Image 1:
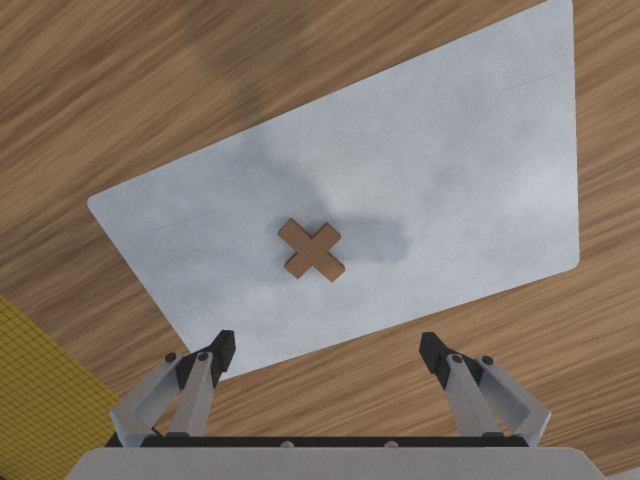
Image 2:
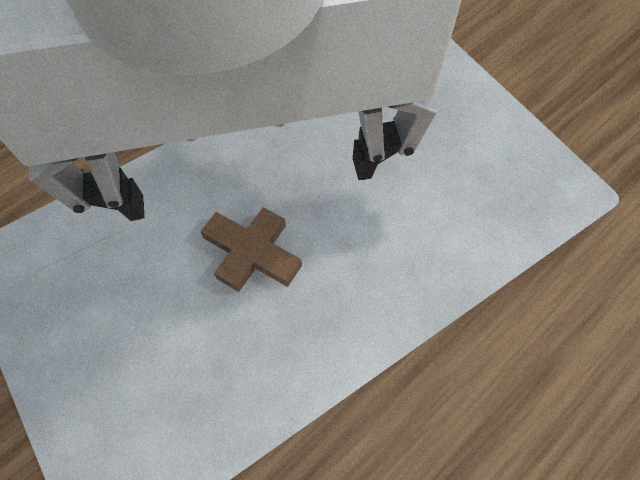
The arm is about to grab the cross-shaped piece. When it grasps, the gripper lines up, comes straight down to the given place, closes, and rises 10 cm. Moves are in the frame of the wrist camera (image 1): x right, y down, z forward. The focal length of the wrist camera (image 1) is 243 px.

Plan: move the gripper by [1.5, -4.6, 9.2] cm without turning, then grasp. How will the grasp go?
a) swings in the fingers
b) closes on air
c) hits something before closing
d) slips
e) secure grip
e
